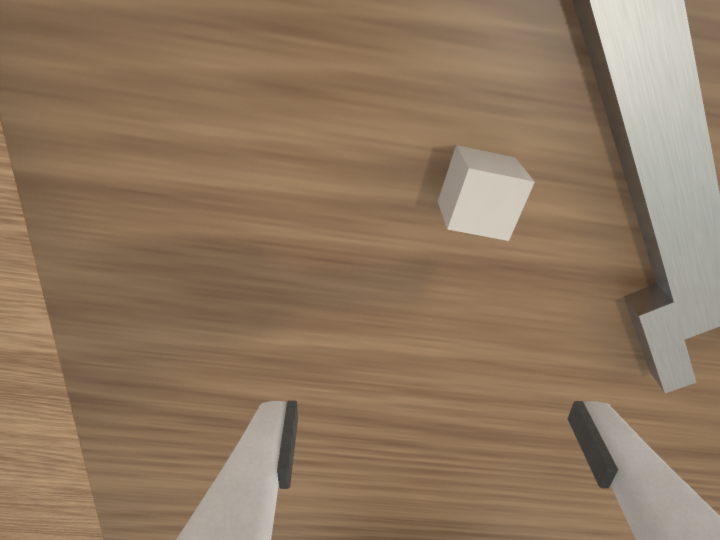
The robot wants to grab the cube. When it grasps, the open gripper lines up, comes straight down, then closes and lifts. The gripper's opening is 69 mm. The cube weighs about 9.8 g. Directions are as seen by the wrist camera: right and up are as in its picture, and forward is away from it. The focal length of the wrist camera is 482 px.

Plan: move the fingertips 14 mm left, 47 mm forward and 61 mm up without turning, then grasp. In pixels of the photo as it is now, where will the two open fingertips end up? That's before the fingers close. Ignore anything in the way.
(275, 194) and (472, 196)

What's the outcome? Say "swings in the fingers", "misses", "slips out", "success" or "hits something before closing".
hits something before closing

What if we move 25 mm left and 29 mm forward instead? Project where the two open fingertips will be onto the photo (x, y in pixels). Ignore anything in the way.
(229, 382) and (450, 382)

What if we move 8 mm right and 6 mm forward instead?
(330, 402) and (590, 403)

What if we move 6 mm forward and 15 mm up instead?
(300, 344) and (559, 345)

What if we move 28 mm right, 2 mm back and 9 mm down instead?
(409, 448) and (684, 448)
